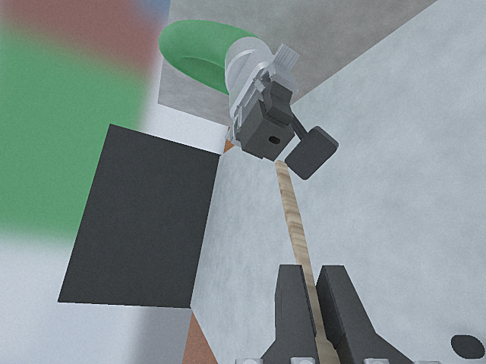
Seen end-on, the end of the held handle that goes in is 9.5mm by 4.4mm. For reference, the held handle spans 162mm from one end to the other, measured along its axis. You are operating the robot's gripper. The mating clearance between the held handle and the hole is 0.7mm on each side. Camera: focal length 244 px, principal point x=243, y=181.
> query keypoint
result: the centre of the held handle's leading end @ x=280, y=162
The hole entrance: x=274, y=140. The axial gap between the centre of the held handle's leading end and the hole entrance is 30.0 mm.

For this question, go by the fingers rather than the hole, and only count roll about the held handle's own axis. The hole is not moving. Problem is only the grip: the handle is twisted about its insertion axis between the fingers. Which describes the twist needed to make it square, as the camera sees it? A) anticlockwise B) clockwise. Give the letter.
A
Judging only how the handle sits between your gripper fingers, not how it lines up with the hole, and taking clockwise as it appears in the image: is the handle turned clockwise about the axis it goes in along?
Yes
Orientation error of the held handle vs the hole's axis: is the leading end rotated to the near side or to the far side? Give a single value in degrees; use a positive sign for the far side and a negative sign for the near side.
8
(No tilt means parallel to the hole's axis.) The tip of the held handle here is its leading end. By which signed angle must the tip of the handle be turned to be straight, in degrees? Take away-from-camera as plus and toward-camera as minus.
-8°
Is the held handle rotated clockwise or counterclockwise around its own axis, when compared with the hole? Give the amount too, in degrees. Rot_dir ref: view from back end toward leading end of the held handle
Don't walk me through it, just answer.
counterclockwise, 8°
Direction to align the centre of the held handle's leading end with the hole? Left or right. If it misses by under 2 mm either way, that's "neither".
neither
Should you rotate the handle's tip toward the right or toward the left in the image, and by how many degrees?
Toward the left, 2°
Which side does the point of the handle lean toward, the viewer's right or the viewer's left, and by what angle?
The viewer's right, 2°
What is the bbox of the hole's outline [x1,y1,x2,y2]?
[268, 135, 280, 144]
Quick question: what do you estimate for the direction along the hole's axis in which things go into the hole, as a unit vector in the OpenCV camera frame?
[-0.07, -0.67, 0.74]
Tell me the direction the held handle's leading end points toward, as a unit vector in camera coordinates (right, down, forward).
[0.01, -0.57, 0.82]
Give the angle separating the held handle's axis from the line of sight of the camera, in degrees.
31°
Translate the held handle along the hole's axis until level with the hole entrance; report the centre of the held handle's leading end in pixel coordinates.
x=274, y=140
